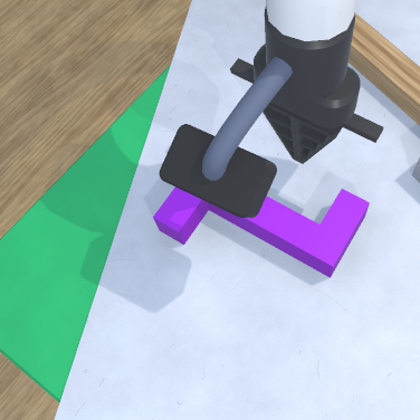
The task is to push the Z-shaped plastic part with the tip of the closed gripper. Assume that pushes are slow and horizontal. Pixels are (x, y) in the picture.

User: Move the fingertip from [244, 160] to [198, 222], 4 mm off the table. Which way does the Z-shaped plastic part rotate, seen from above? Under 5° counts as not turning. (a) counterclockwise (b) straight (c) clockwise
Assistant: a
